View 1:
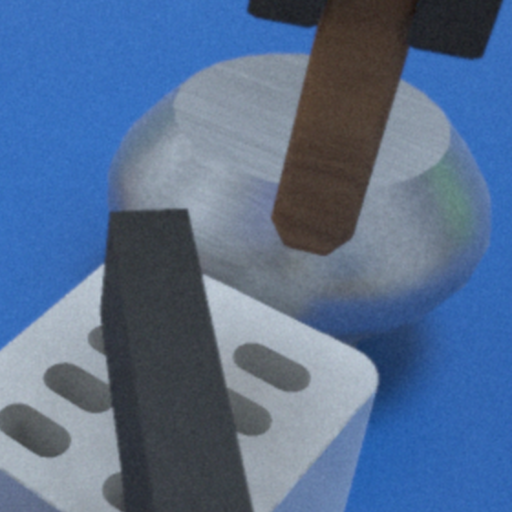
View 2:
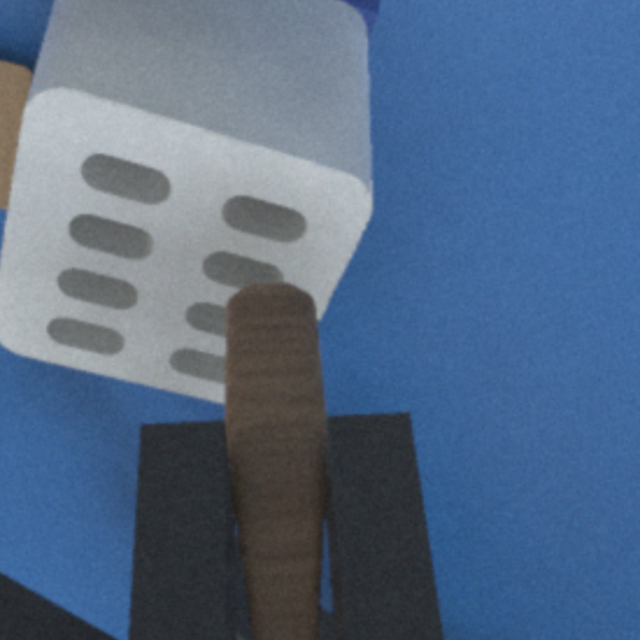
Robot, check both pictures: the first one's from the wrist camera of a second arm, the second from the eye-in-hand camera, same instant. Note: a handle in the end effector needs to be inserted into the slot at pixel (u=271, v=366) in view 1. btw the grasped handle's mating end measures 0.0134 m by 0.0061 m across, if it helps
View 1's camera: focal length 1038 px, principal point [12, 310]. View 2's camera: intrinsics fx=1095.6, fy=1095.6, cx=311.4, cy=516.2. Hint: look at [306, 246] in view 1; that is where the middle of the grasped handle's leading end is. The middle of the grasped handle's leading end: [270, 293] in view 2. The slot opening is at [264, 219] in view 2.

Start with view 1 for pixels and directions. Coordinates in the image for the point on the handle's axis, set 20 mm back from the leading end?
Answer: [335, 137]
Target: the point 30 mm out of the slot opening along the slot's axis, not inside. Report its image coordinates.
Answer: [291, 238]
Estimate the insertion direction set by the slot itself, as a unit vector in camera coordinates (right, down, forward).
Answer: [0.07, 0.72, 0.69]
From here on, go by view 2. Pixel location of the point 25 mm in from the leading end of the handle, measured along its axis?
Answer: [274, 394]
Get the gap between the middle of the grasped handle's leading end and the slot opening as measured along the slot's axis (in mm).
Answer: 24
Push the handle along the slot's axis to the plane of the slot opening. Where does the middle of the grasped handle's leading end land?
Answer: [275, 191]
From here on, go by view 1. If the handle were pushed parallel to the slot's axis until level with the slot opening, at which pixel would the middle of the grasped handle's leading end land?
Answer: [289, 347]
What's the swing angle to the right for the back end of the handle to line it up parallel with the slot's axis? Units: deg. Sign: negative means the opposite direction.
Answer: -5
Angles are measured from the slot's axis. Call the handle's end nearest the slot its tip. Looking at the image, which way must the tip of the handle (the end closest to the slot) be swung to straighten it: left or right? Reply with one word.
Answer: right
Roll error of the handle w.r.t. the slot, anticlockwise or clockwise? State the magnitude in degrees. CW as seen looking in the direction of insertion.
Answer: 20° anticlockwise
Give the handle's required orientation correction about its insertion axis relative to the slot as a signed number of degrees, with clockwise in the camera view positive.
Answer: 20°
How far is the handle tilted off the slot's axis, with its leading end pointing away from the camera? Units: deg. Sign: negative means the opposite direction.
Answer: -10
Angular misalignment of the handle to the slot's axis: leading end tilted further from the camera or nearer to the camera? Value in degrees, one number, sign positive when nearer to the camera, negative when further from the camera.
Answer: 10
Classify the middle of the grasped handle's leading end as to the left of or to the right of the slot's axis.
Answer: Right
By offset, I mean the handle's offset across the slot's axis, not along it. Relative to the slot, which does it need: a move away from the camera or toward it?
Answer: toward
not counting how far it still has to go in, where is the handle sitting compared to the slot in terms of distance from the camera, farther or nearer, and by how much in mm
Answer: farther, 5 mm
